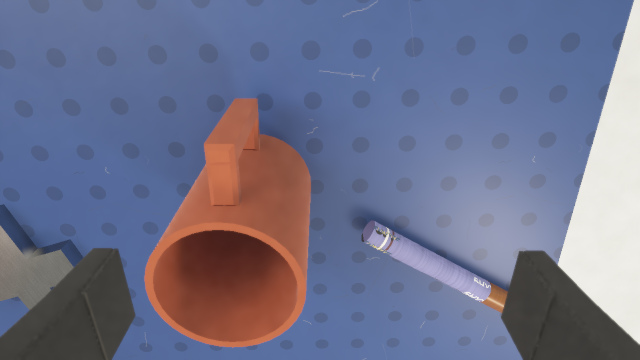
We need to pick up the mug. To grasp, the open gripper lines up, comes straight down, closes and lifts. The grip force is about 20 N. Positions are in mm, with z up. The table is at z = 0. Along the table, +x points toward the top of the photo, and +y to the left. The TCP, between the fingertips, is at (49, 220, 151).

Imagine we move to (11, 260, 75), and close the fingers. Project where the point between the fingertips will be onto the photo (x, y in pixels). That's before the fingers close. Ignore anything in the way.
(234, 239)

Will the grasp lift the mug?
Yes

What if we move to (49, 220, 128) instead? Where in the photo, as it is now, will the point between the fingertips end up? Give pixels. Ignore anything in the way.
(318, 235)
